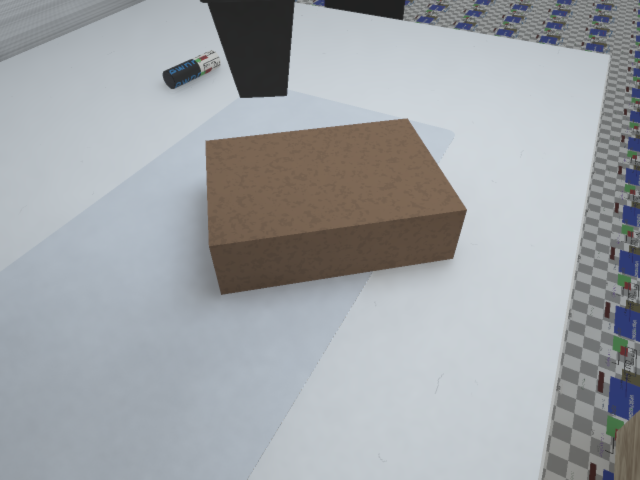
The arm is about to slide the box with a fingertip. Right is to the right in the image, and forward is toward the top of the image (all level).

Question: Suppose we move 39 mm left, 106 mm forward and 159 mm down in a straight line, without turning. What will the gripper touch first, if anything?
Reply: The box
